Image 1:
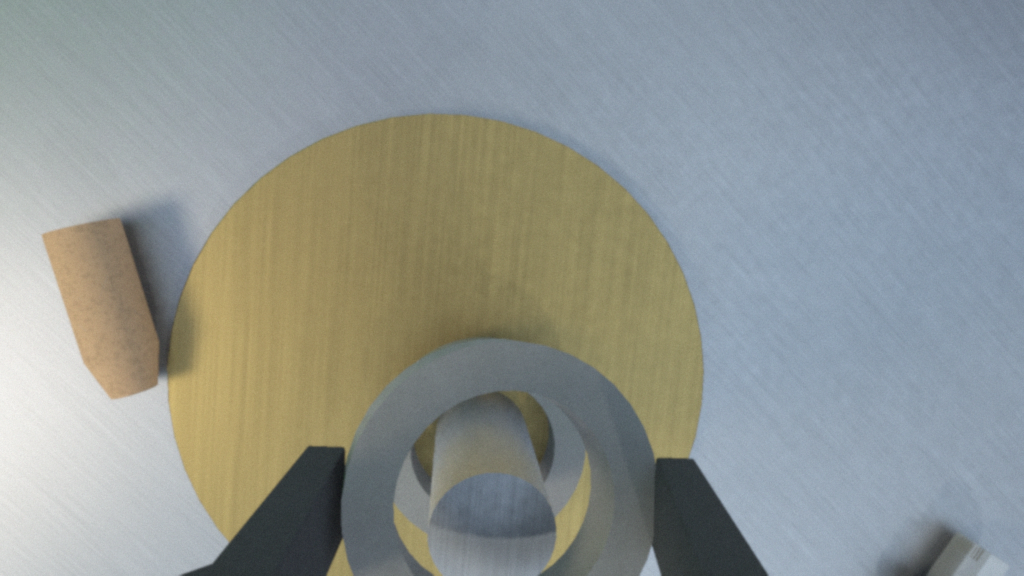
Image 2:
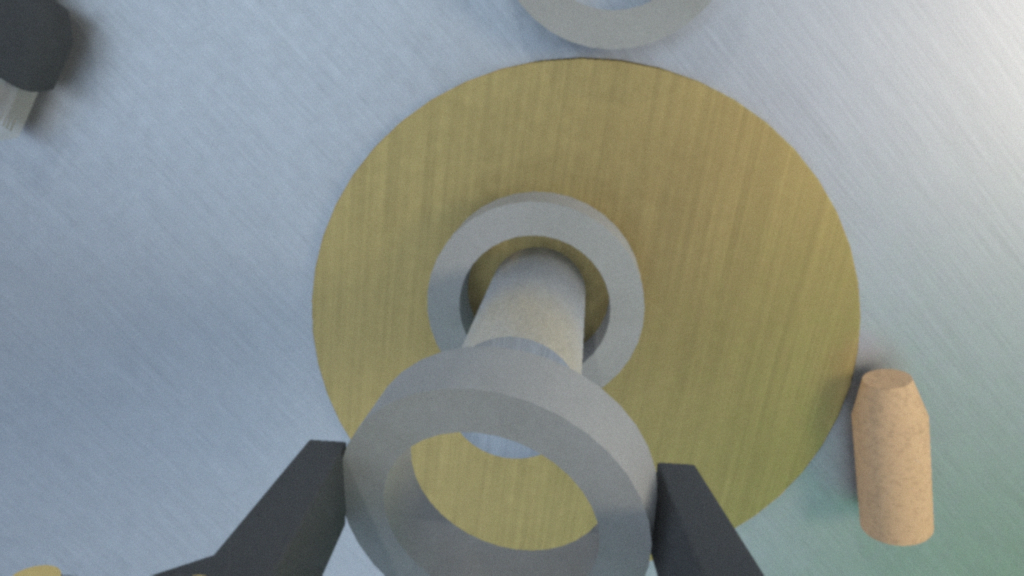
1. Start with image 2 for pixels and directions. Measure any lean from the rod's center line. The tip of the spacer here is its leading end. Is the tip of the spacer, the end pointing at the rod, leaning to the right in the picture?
Yes

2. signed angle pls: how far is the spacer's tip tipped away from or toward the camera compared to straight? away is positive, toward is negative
-10°

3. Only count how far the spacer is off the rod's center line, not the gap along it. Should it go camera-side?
Yes.

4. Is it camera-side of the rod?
No.

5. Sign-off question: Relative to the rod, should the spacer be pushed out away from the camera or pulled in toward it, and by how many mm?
In toward the camera, 10.3 mm
